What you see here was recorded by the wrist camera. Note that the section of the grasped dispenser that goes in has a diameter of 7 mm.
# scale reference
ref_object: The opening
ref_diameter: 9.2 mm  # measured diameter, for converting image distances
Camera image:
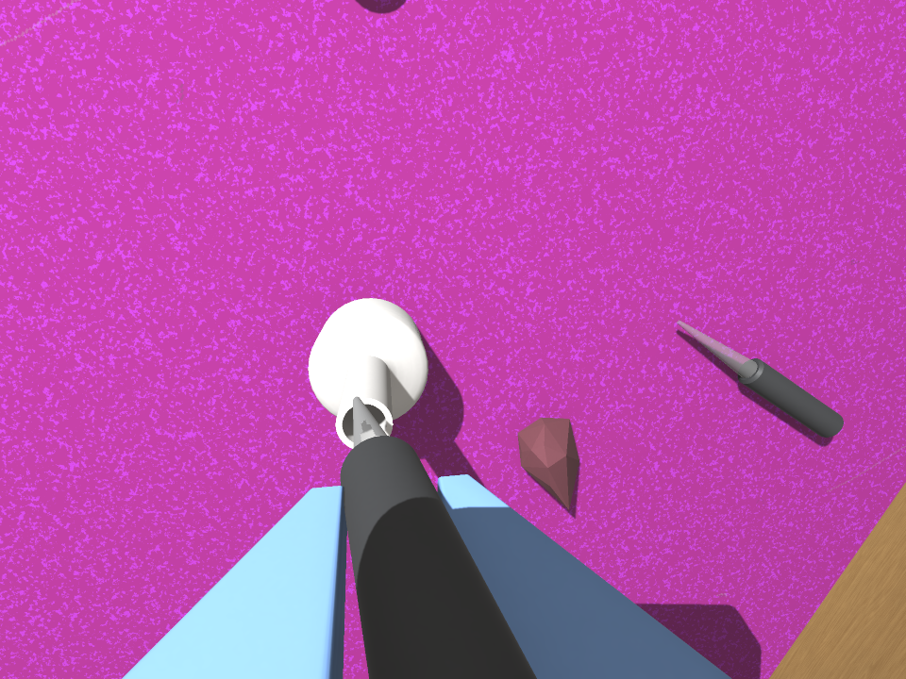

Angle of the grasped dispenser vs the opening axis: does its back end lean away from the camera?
no

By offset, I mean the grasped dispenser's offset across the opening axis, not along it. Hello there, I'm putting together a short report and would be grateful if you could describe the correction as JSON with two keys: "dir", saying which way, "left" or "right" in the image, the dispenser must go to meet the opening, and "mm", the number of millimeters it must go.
{"dir": "right", "mm": 2}

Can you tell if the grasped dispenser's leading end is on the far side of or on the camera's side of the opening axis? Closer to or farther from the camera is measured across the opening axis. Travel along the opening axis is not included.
camera's side

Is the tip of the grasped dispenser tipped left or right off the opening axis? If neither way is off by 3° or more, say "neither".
left

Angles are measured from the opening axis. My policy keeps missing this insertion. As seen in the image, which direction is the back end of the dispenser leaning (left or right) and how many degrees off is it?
Right, 7 degrees

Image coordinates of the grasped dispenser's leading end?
(356, 400)

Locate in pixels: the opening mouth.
(364, 424)

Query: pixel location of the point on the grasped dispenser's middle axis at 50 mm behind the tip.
(400, 533)

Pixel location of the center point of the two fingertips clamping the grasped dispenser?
(392, 496)

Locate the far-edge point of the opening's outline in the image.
(362, 444)

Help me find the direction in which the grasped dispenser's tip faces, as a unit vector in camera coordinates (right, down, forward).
[-0.26, -0.17, 0.95]

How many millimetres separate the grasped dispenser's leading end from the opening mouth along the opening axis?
7 mm

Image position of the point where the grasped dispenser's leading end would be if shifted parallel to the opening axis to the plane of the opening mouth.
(358, 388)
